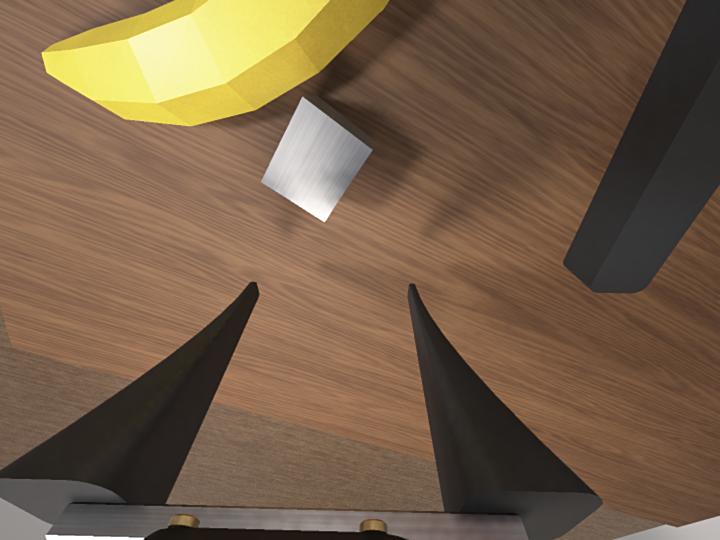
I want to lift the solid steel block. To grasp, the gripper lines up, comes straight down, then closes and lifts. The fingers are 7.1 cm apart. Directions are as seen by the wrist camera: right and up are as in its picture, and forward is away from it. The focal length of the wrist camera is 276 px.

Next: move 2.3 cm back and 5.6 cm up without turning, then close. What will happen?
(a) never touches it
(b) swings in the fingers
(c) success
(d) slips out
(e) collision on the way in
c
